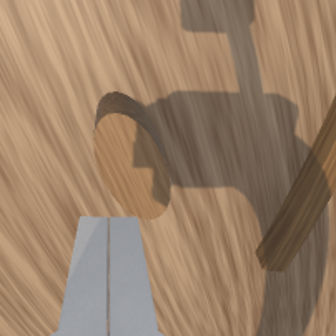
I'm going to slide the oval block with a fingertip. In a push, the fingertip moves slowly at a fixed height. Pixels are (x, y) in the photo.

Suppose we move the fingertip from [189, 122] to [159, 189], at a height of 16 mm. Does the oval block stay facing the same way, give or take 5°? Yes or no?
No
